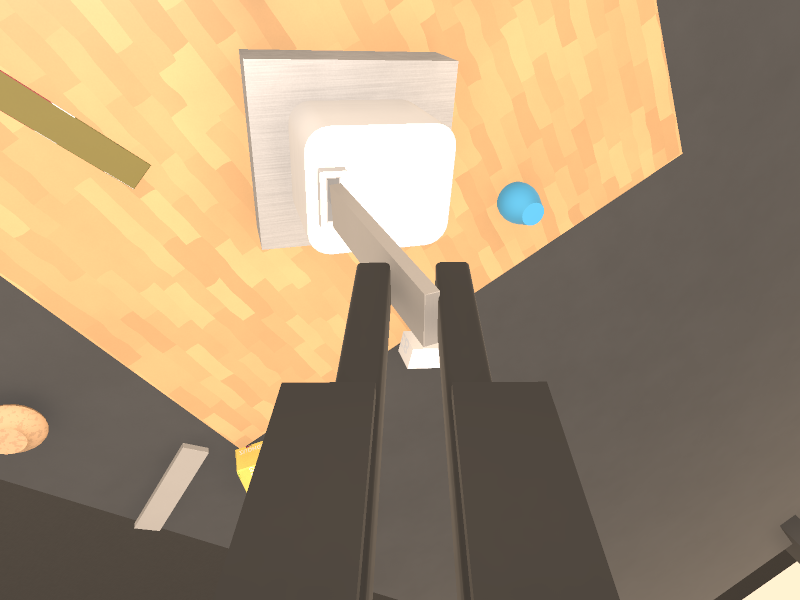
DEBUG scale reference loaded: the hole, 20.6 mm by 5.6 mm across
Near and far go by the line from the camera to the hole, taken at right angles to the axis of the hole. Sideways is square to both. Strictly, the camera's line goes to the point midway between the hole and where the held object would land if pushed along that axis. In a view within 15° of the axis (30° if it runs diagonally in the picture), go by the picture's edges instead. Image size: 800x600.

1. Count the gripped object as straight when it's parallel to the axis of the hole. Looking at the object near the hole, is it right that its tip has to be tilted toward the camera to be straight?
No
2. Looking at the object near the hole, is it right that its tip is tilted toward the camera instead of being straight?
Yes
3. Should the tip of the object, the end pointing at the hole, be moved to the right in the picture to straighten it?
Yes
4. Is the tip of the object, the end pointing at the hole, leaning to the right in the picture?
No
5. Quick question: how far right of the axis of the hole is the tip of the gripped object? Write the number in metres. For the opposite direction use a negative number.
0.000
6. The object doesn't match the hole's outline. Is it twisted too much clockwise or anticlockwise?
anticlockwise
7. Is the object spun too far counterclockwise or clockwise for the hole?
Counterclockwise
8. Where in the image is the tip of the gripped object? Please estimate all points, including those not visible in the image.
(336, 205)
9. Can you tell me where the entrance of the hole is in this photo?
(334, 200)
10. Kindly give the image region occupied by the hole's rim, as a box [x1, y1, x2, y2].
[327, 178, 340, 222]
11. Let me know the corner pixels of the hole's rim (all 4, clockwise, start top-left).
(327, 179), (339, 178), (340, 221), (328, 222)
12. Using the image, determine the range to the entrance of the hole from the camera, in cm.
24.2 cm
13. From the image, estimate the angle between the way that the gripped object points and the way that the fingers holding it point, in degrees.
25°
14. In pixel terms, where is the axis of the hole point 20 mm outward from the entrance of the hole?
(343, 218)
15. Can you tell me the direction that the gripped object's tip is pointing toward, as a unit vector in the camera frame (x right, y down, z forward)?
[-0.40, -0.52, 0.76]
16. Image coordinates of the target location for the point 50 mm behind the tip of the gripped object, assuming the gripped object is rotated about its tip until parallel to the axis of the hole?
(365, 256)
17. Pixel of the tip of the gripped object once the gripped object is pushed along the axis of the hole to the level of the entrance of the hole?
(334, 200)
